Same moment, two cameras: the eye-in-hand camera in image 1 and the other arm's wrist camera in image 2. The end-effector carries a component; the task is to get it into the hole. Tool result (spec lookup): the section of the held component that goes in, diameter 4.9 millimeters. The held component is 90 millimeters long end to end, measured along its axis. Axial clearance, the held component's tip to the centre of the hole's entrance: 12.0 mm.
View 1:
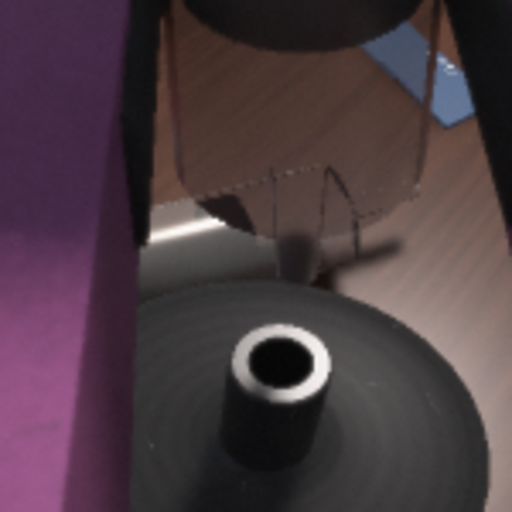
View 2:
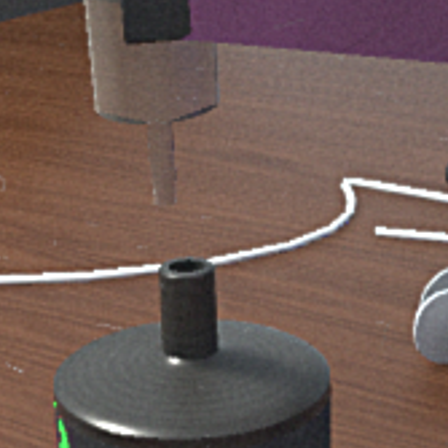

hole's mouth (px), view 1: x=281, y=362
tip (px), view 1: x=296, y=272
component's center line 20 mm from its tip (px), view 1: x=300, y=133
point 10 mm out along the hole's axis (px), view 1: x=291, y=310
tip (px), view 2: x=165, y=202
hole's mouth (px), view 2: x=186, y=266
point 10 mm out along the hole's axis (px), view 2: x=184, y=213
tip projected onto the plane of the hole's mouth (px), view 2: x=168, y=266
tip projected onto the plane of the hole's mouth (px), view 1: x=284, y=336

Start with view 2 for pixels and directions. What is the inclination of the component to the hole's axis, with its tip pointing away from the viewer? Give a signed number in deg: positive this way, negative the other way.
5

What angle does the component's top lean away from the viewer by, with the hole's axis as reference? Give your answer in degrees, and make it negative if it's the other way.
-5

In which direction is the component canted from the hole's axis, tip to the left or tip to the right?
right

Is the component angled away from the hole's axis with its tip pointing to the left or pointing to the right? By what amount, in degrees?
right, 2°
